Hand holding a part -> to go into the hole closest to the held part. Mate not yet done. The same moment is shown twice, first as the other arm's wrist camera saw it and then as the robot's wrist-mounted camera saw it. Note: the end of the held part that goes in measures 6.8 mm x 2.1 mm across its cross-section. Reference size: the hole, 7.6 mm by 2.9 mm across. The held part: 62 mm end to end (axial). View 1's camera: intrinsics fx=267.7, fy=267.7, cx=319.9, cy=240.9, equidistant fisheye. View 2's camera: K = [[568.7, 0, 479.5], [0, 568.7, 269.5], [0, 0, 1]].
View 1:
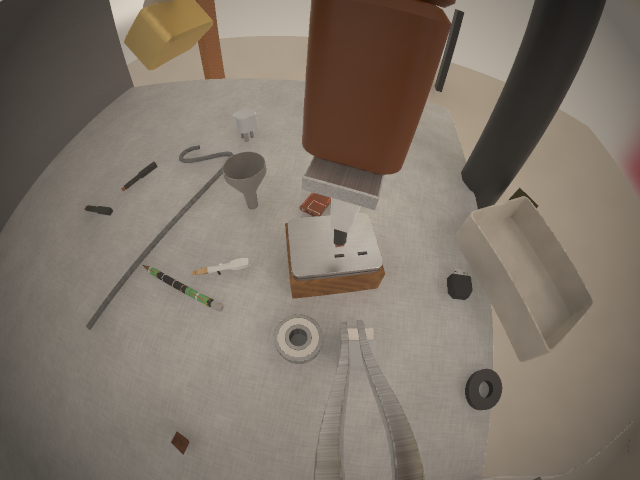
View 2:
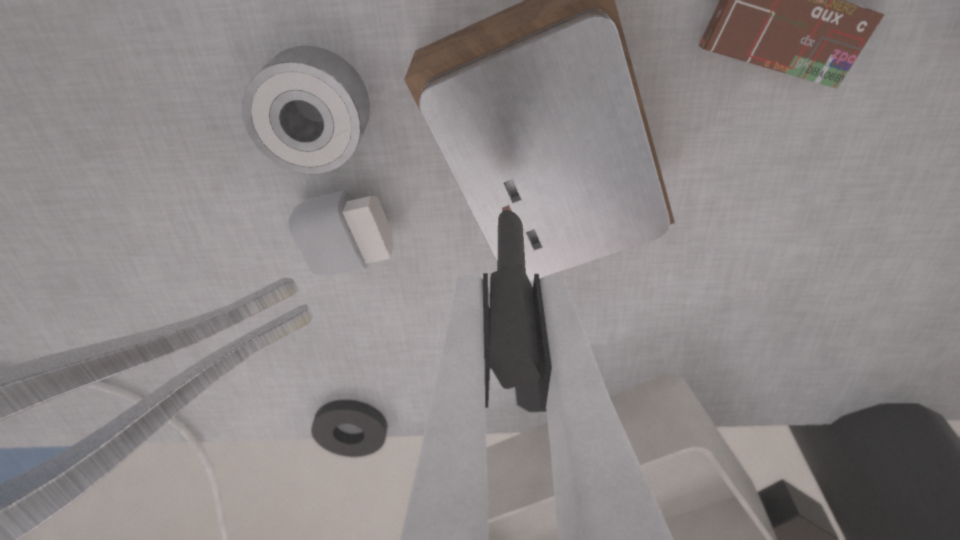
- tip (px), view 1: (339, 245)
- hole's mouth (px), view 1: (339, 255)
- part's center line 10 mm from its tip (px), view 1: (340, 238)
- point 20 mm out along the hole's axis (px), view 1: (341, 241)
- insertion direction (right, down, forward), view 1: [-0.04, 0.55, 0.83]
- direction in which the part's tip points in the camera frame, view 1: [0.02, 0.55, 0.84]
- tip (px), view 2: (510, 215)
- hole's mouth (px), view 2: (512, 191)
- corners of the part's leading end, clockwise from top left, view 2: (502, 206), (508, 204), (518, 223), (511, 226)
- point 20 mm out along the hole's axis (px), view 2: (514, 226)
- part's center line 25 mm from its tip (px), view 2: (511, 263)
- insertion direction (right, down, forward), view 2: [0.01, -0.59, 0.81]
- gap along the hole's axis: 16.0 mm
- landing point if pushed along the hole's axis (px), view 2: (508, 188)
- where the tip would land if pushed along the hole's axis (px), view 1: (337, 256)
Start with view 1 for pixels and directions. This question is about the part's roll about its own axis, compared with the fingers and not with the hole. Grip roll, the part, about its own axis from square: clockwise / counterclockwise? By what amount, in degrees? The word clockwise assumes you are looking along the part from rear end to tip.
26 degrees counterclockwise
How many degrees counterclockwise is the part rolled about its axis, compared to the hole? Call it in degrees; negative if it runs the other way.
+1
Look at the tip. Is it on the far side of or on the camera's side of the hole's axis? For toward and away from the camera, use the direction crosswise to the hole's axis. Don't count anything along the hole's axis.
camera's side
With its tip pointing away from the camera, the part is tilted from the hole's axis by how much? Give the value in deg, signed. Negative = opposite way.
+1
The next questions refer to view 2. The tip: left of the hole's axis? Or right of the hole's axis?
left
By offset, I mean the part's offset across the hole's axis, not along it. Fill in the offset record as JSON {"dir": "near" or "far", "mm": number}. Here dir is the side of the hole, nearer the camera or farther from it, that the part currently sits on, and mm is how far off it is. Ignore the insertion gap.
{"dir": "near", "mm": 1.2}
